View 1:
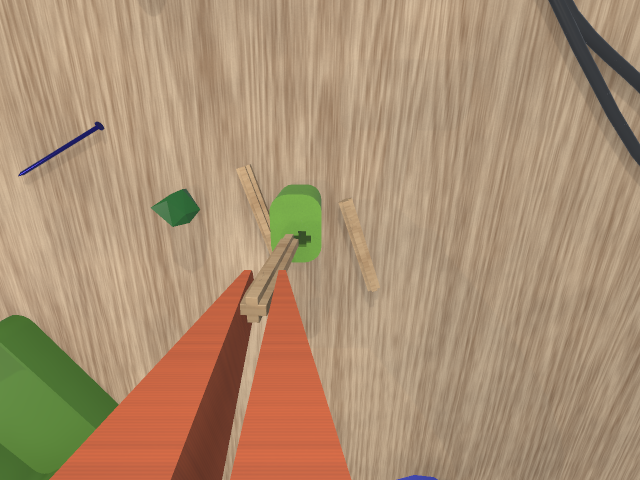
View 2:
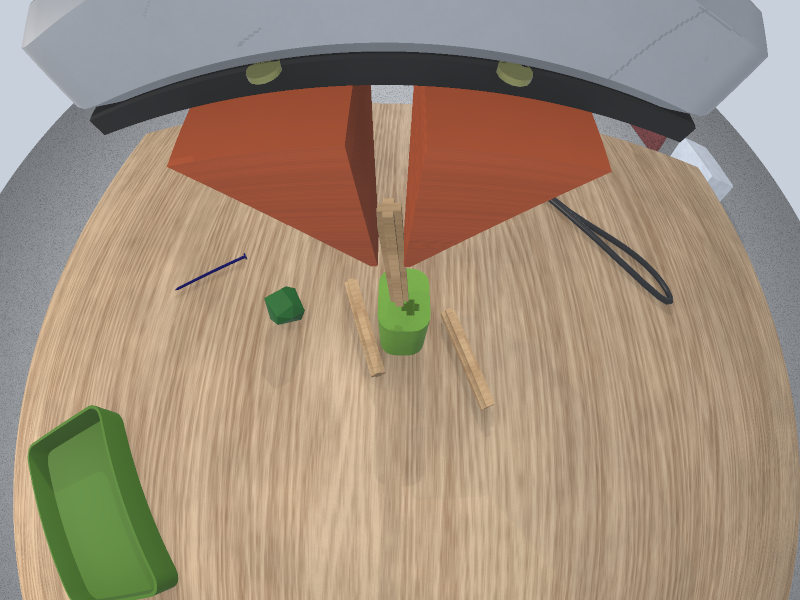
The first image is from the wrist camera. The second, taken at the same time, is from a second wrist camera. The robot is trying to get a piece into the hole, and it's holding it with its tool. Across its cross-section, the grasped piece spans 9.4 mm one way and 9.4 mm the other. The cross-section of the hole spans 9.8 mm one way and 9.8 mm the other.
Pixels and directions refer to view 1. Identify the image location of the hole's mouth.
(302, 239)

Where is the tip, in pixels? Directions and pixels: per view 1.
(290, 242)

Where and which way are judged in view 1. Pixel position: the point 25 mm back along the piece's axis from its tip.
(280, 259)

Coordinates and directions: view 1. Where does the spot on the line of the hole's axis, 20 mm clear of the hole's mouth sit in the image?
(300, 251)

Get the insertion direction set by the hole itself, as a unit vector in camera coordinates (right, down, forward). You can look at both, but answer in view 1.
[0.00, -0.31, 0.95]

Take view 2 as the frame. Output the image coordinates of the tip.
(399, 298)

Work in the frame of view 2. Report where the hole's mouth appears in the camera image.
(410, 307)

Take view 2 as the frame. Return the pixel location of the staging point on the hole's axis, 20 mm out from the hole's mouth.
(412, 289)

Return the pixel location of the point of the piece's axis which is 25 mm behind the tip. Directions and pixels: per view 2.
(396, 273)

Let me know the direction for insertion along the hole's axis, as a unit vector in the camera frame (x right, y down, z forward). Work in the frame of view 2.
[-0.03, 0.45, 0.89]

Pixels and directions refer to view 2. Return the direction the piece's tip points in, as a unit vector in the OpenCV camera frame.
[0.05, 0.45, 0.89]

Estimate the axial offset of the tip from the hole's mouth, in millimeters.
8.3

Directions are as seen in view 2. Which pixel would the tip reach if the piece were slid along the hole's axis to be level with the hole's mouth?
(399, 305)

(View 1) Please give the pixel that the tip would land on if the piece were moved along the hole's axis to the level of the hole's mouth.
(291, 237)

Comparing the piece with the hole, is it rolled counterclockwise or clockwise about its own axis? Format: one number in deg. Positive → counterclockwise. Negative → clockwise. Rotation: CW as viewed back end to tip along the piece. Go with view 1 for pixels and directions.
0

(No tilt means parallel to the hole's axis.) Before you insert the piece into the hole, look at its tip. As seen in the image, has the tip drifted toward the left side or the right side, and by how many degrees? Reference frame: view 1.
The right side, 5 degrees

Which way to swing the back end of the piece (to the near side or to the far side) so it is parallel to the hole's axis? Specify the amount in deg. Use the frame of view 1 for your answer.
1° to the near side
